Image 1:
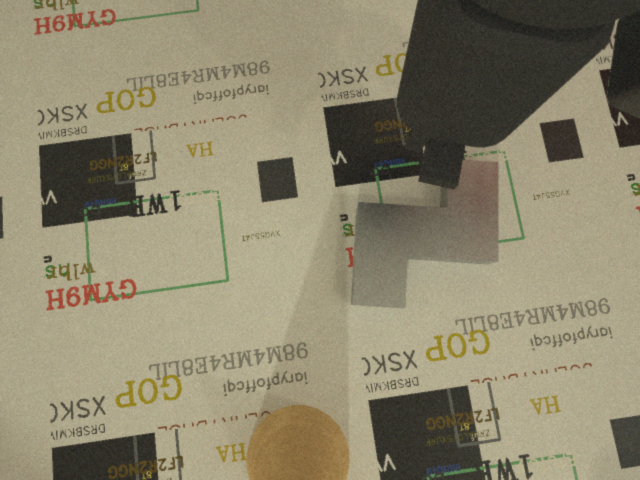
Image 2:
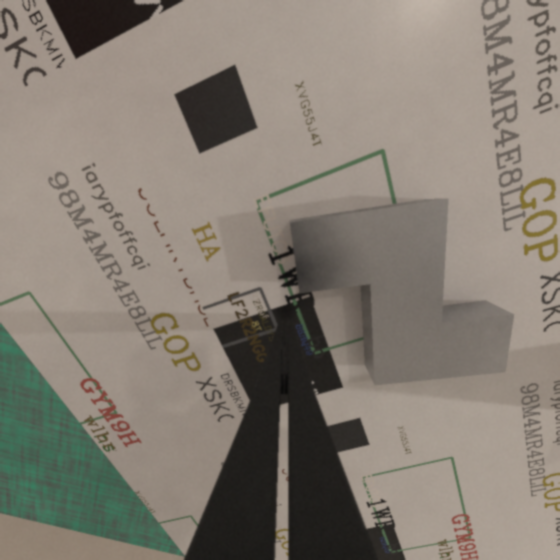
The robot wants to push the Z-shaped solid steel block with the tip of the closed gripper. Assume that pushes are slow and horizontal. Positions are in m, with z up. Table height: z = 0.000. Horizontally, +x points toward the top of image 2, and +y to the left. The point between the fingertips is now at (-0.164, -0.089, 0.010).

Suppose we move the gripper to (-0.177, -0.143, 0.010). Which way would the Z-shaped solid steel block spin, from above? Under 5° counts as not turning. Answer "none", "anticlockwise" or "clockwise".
anticlockwise

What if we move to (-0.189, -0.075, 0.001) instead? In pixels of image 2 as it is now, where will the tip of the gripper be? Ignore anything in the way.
(260, 364)

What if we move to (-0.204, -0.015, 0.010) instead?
(144, 397)
